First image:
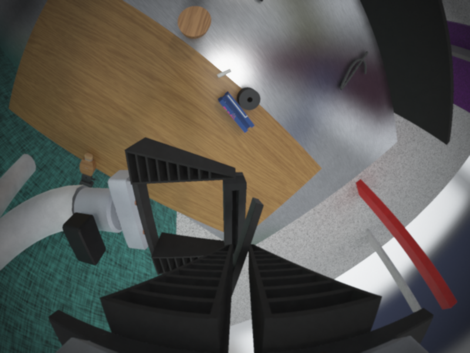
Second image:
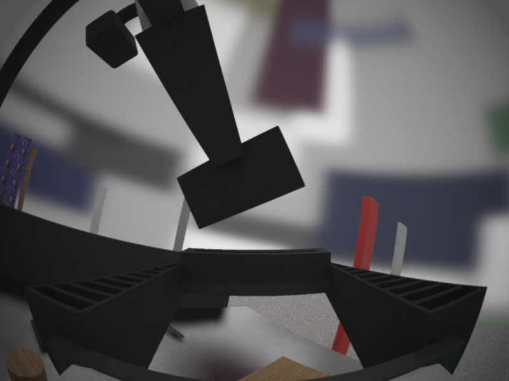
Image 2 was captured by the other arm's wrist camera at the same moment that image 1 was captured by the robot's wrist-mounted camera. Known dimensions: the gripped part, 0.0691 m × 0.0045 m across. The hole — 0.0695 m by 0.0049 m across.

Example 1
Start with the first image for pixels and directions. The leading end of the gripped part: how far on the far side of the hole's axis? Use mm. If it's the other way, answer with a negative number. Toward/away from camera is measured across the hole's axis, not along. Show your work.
The first image: leading end at (241, 241), hole at (235, 226)
The second image: leading end at (248, 209), hole at (255, 251)
Let g be the gap along the axis, d the offset away from the first image's camera, and s the offset to the right in the first image
s ≈ 2.5 mm
In the first image it looks 12.1 mm out along the axis: 0.62 g + 0.78 d - 0.01 s = 12.1
In the second image it looks 23.9 mm out along the axis: 0.99 g + 0.03 d + 0.16 s = 23.9
Solving: g = 23.8 mm, d = -3.4 mm
Answer: -3.4
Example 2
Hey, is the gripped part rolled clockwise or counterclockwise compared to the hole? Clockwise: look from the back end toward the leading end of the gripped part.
clockwise
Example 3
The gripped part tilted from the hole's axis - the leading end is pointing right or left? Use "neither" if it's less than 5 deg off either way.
neither
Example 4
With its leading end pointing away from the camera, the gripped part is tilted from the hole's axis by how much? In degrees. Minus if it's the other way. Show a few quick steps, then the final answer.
If it were straight, the gripped part would be seen about 43° from end-on
It's seen about 18° from end-on
Its back end leans 43 - 18 = 25° toward the camera, so its leading end points away from the camera
Answer: 25
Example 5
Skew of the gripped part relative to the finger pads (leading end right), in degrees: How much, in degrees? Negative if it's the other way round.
0
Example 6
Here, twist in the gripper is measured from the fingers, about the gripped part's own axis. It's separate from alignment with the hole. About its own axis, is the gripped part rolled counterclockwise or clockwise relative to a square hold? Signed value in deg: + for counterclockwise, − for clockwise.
-18
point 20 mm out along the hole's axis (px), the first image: (238, 241)
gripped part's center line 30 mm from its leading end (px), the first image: (241, 255)
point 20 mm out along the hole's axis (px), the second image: (255, 216)
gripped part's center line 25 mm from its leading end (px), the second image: (230, 169)
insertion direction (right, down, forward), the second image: [0.00, 0.99, -0.11]
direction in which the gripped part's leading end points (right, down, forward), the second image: [0.41, 0.91, 0.04]
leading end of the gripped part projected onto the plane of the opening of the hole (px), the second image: (248, 251)
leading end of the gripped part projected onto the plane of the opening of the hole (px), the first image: (237, 222)
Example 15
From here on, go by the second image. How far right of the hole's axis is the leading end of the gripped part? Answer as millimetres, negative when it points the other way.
-3.9
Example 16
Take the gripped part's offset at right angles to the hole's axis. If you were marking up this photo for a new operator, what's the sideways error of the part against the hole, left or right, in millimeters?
Left, 3.9 mm
